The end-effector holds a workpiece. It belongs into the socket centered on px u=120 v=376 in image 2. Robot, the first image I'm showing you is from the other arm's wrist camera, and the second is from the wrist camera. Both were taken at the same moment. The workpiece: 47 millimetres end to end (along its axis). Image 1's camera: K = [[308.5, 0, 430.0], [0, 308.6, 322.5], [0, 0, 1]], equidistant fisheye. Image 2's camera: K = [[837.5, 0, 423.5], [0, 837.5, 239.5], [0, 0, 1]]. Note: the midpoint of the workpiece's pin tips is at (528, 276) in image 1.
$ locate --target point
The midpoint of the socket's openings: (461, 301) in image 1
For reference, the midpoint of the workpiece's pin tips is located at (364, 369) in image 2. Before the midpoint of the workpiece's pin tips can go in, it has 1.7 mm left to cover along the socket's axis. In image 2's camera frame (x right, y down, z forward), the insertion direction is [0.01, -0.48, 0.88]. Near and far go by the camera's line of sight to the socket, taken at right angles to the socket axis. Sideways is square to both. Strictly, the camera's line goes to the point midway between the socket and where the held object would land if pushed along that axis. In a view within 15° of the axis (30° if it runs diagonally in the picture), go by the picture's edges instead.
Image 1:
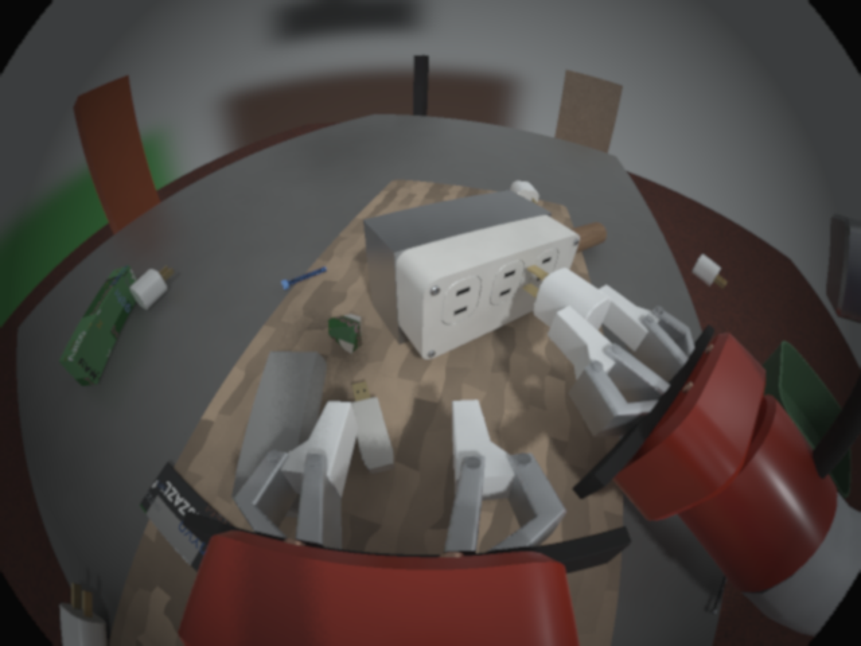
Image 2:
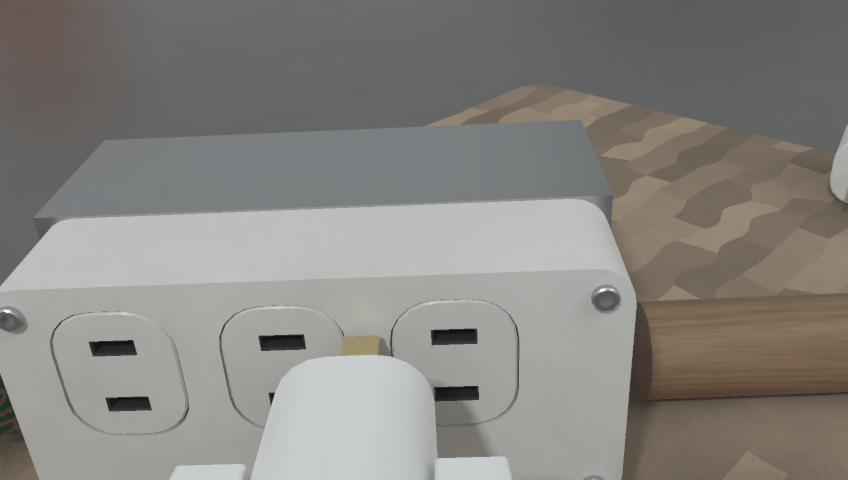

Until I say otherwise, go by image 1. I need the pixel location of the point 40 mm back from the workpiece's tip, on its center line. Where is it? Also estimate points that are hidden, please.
(583, 316)
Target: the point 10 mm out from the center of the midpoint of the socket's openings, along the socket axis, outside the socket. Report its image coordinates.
(474, 313)
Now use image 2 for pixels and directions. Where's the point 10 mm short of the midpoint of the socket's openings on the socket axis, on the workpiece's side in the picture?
(101, 413)
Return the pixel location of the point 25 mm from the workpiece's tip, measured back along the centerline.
(353, 461)
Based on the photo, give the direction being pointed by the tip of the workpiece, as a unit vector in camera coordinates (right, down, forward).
[0.01, -0.42, 0.91]
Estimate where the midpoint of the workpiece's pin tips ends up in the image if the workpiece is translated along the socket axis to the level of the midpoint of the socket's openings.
(365, 363)
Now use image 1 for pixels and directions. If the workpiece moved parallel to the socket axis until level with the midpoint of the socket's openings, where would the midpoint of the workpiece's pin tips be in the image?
(526, 274)
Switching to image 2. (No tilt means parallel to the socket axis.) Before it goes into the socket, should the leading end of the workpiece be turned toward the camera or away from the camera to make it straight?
toward
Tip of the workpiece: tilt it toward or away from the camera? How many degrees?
Toward, 4.0°
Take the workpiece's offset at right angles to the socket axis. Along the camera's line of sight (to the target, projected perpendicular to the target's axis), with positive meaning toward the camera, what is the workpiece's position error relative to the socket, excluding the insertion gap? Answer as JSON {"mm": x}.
{"mm": 19}
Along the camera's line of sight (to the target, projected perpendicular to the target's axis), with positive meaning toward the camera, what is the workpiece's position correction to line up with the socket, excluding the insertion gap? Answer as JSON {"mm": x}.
{"mm": -19}
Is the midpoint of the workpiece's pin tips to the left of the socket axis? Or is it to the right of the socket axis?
Right
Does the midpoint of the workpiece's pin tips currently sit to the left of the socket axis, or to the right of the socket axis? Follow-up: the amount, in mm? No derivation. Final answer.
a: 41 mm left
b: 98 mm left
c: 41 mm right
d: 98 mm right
c
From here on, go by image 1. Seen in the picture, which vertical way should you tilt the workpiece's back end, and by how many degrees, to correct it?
Down, 3.3°
